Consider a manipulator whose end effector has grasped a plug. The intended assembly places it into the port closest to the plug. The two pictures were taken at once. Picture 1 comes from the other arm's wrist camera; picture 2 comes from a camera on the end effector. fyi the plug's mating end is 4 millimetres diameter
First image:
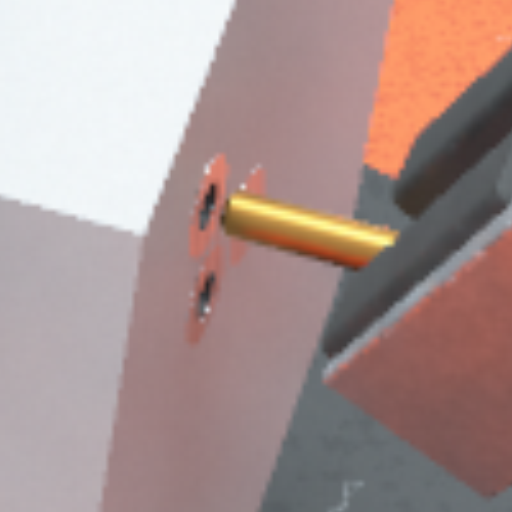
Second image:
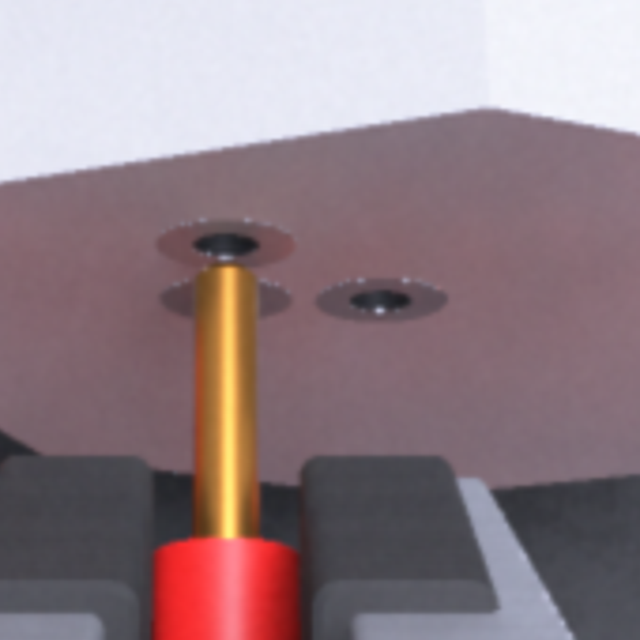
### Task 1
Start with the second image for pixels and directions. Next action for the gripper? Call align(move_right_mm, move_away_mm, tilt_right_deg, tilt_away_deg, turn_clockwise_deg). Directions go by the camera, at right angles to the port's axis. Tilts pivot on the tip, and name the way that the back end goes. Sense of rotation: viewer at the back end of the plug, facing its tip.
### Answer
align(0.0, 0.0, 0, 0, 0)
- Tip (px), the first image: (226, 211)
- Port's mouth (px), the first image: (207, 206)
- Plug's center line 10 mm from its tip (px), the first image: (341, 241)
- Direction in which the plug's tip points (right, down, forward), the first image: [-0.95, -0.25, 0.21]
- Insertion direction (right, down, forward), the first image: [-0.94, -0.25, 0.21]
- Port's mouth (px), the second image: (226, 244)
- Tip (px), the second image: (225, 269)
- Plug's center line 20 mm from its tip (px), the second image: (225, 591)
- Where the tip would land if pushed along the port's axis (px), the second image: (226, 244)
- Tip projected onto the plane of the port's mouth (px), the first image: (207, 206)
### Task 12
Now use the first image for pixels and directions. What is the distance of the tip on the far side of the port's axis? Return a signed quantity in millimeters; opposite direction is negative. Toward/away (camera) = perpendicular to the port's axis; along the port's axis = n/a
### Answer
0
